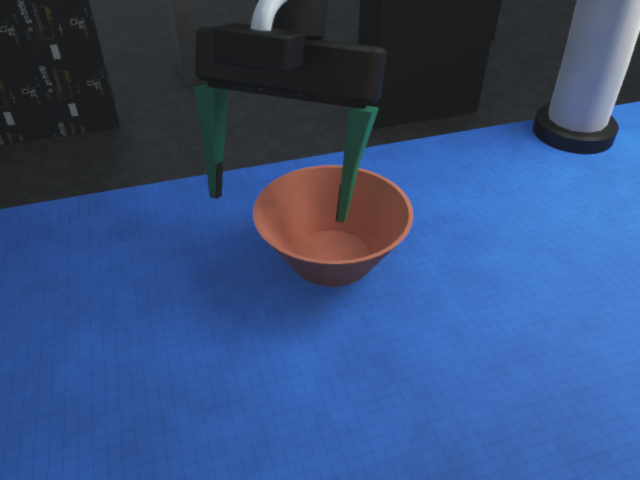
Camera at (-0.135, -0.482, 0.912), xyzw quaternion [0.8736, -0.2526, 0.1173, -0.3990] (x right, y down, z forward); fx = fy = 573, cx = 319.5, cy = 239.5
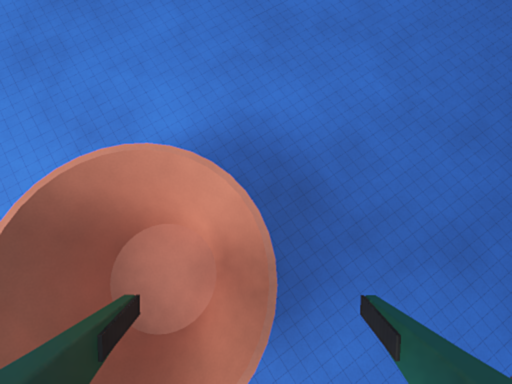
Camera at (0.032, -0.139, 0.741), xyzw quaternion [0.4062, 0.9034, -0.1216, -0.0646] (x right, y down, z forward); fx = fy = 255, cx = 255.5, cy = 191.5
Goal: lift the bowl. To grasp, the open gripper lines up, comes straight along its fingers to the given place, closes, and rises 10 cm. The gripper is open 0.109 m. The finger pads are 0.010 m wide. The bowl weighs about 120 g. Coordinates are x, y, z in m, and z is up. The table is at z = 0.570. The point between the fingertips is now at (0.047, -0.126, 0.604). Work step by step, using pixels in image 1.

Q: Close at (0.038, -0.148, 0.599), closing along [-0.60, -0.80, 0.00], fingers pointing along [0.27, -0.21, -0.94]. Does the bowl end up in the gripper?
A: Open fingertips: (272, 274) and (289, 192)
Their height above the table: 0.029 m
Way in: clear.
The fingers overlap it by 0.028 m from their tips.
They meet a corner or a slope.
That's too steep for friction to hold.
Answer: No.
